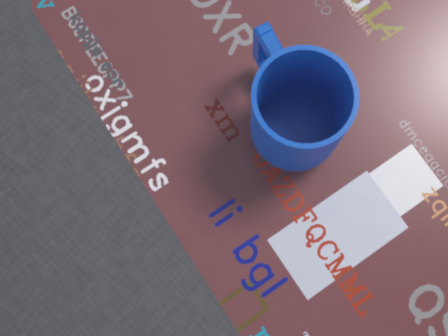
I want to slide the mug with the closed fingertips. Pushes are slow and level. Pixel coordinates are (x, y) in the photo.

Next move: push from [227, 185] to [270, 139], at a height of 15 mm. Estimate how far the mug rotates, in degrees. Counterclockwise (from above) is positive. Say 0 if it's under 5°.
0
